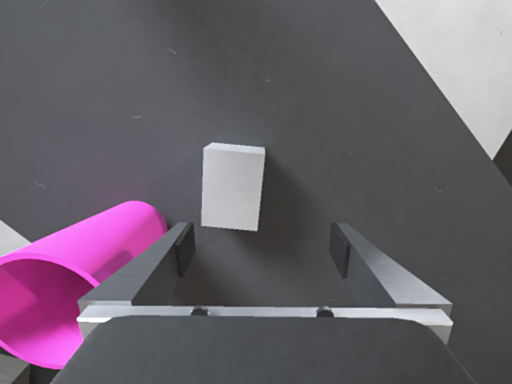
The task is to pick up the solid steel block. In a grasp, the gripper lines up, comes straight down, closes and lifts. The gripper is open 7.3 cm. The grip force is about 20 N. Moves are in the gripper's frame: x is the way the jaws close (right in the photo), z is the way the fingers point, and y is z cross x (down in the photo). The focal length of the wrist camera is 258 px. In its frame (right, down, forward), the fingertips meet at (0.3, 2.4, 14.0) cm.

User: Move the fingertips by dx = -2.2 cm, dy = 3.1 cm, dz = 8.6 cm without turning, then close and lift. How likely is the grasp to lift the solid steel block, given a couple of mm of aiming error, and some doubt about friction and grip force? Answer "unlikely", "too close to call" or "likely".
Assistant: too close to call

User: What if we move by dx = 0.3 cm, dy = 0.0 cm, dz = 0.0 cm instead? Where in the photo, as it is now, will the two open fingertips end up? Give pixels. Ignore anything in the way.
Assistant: (200, 236) and (335, 237)

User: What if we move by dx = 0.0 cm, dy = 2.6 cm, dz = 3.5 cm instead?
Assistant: (210, 246) and (314, 247)

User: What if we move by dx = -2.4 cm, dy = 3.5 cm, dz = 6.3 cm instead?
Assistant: (188, 239) and (277, 239)

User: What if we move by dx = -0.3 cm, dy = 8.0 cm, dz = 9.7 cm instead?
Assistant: (222, 263) and (296, 264)

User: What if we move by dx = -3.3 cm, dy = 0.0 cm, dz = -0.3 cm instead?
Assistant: (131, 239) and (268, 239)

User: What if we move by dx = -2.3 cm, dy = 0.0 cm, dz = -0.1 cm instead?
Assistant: (152, 237) and (287, 237)

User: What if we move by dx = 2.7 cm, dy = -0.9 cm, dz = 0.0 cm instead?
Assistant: (243, 221) and (382, 221)
